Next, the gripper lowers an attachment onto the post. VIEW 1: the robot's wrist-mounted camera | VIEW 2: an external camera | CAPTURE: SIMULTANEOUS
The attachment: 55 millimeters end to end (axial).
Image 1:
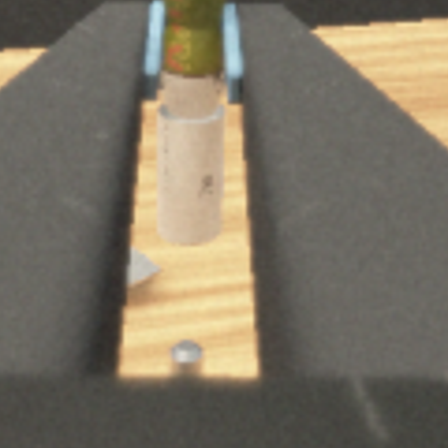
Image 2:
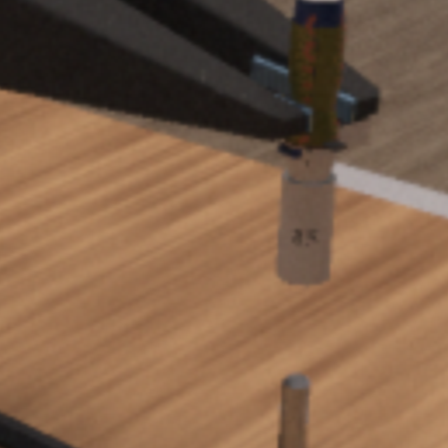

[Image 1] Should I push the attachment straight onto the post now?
Yes. It's lined up and straight, so guide it straight on.
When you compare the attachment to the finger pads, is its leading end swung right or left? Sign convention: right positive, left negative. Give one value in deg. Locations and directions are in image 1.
0
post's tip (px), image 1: [186, 345]
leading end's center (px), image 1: [189, 230]
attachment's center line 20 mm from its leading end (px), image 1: [191, 108]
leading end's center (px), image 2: [302, 276]
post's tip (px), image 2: [296, 376]
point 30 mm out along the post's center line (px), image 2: [306, 225]
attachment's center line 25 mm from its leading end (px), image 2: [310, 148]
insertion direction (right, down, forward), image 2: [-0.07, 0.98, 0.19]
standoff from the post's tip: 20.0 mm
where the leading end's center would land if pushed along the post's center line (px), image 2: [296, 376]
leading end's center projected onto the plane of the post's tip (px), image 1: [186, 345]
